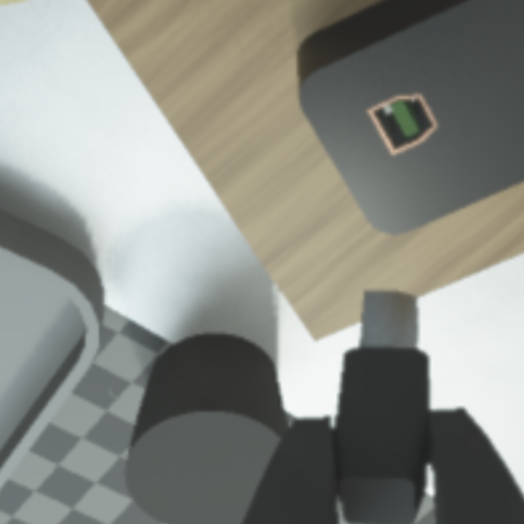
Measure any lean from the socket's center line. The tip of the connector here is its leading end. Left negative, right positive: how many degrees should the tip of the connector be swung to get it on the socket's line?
-9°
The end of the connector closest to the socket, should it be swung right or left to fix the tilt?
It should be swung left.
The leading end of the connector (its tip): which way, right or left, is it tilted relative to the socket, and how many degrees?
Right, 9°
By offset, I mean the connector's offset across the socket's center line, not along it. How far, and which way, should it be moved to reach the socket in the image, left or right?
7 mm right
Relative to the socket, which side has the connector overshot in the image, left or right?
Left
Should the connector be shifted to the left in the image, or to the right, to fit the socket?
It should be shifted to the right.
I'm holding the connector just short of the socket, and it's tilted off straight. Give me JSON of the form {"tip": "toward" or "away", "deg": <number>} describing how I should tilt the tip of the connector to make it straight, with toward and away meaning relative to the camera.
{"tip": "away", "deg": 2}
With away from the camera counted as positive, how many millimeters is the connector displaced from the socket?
9 mm
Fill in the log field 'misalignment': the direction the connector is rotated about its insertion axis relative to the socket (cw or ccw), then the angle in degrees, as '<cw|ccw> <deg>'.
cw 23
